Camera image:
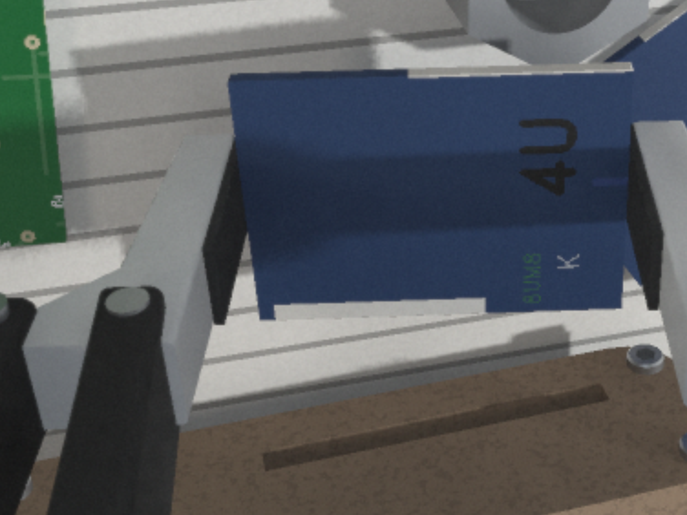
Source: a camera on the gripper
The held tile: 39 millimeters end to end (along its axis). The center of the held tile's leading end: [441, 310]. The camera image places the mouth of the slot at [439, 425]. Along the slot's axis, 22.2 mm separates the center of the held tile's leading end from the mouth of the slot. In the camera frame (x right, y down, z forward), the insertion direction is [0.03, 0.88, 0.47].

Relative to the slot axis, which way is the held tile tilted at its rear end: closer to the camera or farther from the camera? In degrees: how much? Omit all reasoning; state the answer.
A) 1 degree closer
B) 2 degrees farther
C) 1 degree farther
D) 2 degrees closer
D
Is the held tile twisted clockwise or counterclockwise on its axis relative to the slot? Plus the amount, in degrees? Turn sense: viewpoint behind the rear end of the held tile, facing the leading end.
13 degrees clockwise
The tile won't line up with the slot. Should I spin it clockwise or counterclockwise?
Spin it 13° counterclockwise.
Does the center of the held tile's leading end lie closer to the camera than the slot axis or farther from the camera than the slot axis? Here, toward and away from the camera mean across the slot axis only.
Closer
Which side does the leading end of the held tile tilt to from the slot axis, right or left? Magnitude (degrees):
1 degree left
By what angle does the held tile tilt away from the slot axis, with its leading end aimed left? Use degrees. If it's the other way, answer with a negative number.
1
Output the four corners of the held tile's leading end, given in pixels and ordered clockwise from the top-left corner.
[262, 310], [619, 299], [621, 309], [259, 321]
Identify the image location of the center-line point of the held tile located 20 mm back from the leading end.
[436, 193]
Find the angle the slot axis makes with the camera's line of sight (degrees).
49
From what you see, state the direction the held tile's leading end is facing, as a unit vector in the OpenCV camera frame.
[0.02, 0.87, 0.50]
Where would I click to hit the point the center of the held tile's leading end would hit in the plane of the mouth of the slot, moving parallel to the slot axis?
[448, 428]
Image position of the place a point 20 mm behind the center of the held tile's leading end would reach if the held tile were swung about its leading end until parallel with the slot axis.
[434, 190]
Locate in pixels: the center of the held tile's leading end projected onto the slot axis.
[431, 306]
